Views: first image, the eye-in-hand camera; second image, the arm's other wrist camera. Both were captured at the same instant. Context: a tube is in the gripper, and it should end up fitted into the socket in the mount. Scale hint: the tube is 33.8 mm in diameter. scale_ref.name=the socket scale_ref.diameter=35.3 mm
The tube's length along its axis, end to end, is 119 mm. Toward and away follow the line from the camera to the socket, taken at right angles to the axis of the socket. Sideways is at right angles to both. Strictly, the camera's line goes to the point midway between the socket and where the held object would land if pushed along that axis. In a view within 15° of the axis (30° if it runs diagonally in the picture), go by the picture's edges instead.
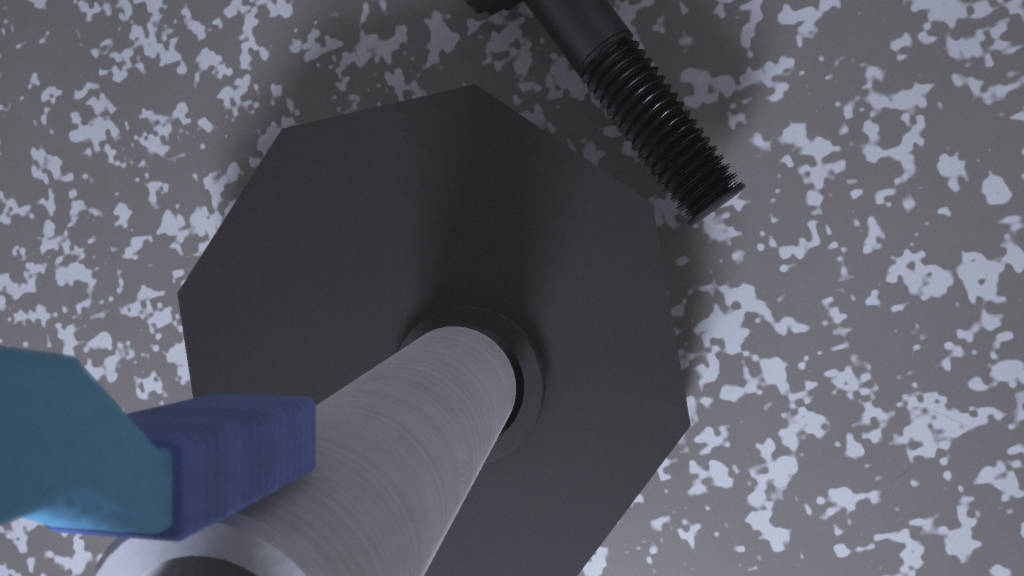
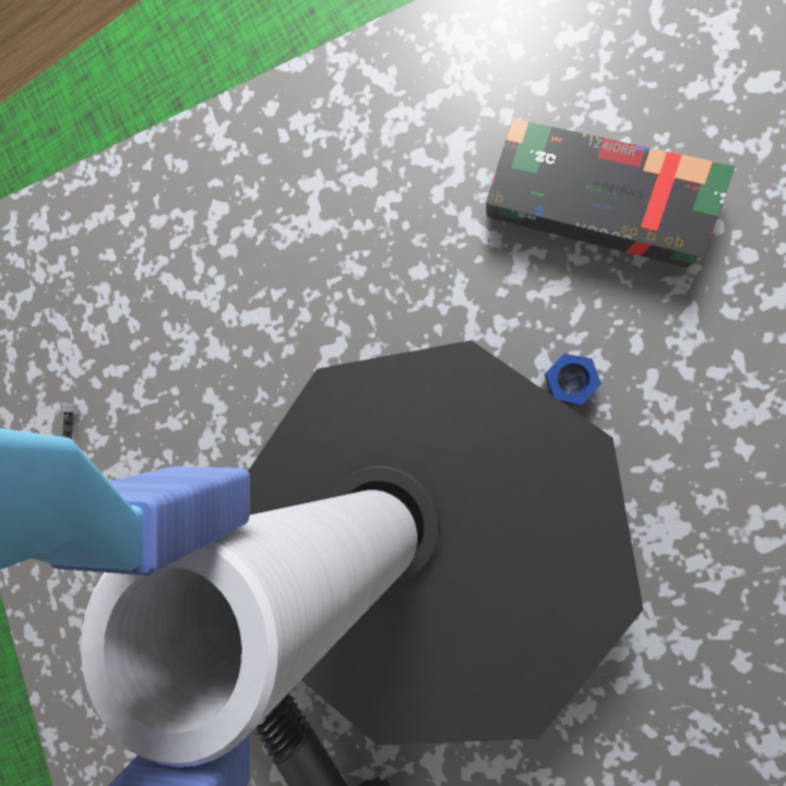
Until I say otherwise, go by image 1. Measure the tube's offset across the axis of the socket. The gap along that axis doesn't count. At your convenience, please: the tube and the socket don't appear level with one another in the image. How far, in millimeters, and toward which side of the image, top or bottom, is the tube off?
Toward the top, 1 mm
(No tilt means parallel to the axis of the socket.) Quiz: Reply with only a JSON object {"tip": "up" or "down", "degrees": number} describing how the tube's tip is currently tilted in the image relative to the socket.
{"tip": "up", "degrees": 7}
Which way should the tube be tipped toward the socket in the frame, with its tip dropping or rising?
dropping
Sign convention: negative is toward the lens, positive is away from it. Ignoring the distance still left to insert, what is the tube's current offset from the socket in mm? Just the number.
-1
